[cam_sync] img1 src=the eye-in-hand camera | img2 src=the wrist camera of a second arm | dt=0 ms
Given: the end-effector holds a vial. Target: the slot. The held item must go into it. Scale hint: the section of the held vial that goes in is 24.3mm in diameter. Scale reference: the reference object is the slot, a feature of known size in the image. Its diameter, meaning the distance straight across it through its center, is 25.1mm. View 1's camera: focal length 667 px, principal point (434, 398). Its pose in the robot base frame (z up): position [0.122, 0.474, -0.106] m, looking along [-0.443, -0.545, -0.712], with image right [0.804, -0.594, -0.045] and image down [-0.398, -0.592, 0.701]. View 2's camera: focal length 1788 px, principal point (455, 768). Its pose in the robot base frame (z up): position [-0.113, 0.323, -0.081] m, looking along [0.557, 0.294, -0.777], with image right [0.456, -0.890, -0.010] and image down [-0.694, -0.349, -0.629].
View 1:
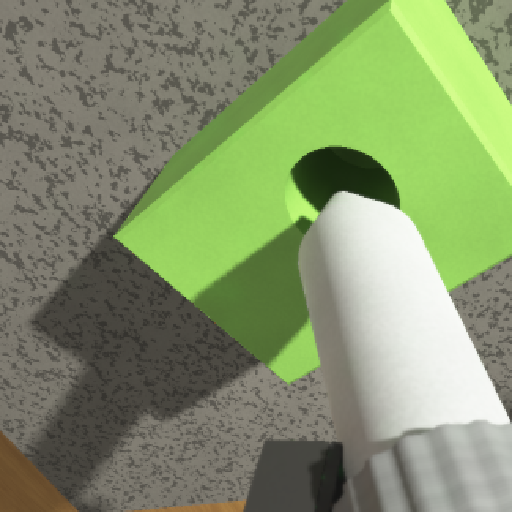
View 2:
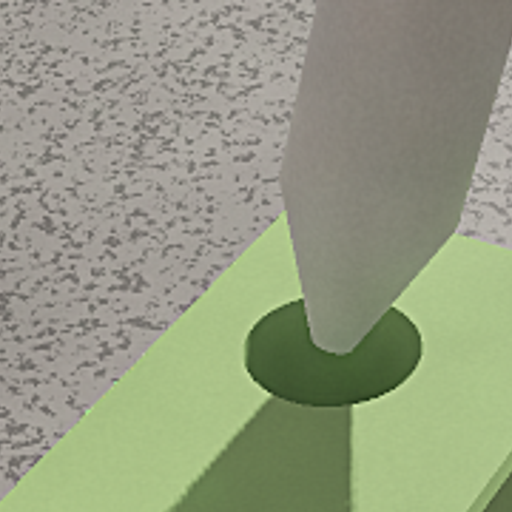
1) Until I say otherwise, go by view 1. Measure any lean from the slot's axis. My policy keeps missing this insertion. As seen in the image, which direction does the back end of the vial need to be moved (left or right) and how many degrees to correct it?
Left, 17 degrees
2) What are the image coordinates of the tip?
(342, 204)
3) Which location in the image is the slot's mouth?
(342, 202)
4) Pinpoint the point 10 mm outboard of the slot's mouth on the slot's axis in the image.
(335, 226)
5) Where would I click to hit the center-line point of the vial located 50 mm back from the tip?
(393, 350)
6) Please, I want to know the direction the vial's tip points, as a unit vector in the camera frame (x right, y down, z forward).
[-0.26, -0.68, 0.69]
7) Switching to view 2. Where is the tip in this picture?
(332, 341)
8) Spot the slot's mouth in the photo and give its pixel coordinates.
(332, 348)
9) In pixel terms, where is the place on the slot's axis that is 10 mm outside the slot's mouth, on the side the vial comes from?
(328, 288)
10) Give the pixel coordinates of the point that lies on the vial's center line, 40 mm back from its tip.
(403, 64)
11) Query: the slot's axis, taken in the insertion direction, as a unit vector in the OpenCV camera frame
[0.01, 0.63, 0.78]
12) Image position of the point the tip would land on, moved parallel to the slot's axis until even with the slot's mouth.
(333, 347)
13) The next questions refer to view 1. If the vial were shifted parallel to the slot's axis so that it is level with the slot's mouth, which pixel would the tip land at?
(343, 202)
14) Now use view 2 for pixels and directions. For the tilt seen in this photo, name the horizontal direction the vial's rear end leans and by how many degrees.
Right, 17°
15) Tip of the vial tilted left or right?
Left
